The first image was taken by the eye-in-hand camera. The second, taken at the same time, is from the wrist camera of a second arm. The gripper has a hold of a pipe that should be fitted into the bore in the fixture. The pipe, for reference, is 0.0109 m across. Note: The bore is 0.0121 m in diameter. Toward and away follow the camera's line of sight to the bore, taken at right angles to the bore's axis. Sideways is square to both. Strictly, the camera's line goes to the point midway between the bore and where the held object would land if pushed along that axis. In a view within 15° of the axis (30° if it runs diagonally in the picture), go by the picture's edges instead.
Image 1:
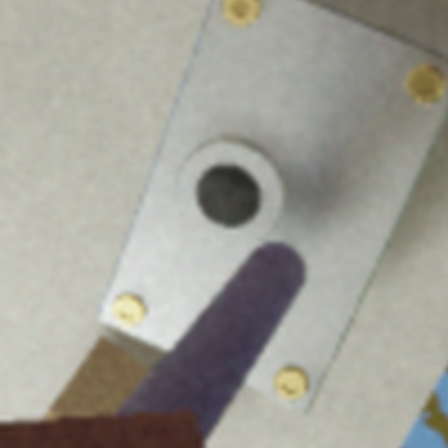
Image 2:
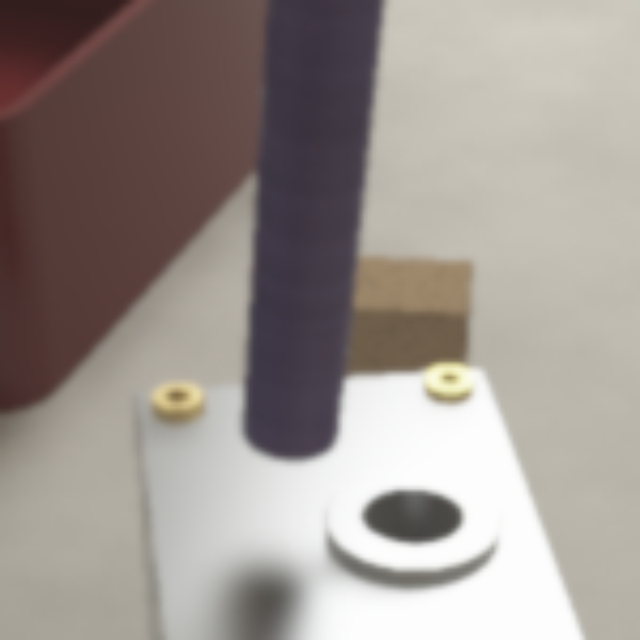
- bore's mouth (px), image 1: [228, 195]
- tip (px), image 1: [275, 272]
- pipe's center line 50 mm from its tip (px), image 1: [203, 371]
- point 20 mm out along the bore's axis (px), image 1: [203, 236]
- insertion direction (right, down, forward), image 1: [0.35, -0.38, 0.85]
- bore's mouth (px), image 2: [413, 515]
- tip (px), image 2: [290, 431]
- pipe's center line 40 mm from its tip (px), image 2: [318, 94]
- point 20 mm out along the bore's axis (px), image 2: [419, 356]
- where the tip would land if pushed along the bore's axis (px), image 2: [291, 493]
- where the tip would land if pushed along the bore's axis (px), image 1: [283, 254]
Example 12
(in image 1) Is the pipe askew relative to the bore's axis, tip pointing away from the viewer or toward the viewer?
away
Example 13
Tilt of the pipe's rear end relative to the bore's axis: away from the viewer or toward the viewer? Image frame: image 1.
toward
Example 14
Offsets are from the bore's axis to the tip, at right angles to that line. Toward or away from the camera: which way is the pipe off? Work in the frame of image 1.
Away from the camera
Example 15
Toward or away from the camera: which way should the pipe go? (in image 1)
Toward the camera
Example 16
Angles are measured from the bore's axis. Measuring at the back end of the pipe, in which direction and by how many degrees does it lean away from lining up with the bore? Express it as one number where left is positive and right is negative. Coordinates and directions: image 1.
+4°
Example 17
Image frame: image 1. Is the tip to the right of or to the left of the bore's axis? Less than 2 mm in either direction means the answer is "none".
right
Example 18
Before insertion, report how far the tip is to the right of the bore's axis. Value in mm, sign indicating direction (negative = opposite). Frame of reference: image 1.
+13.4
